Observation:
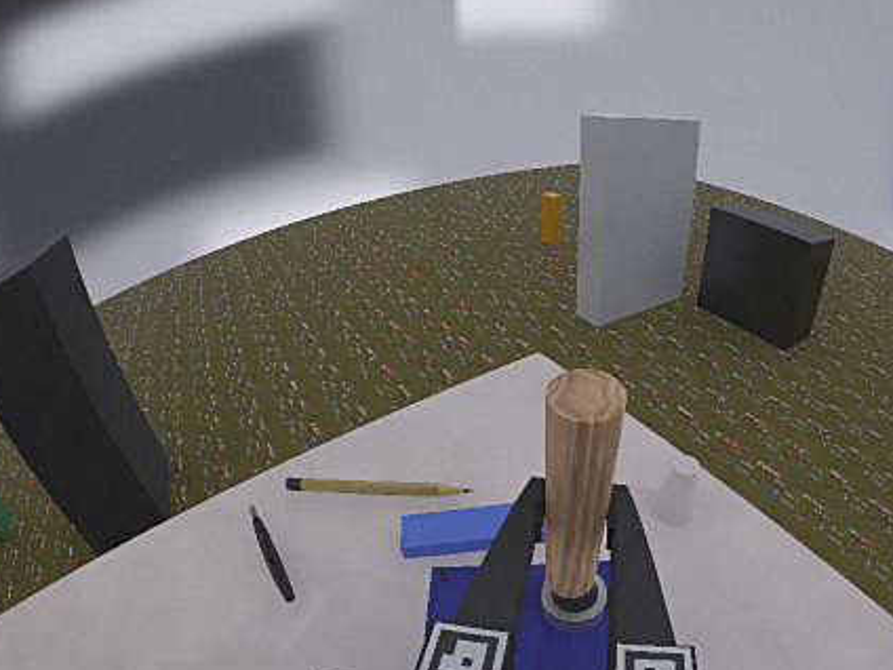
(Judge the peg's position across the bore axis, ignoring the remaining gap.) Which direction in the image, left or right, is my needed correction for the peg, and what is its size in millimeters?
Right, 2.1 mm
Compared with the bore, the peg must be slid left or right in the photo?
Right
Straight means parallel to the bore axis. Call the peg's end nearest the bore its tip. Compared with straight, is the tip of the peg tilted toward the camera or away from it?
The tip is tilted 6.2° away from the camera.
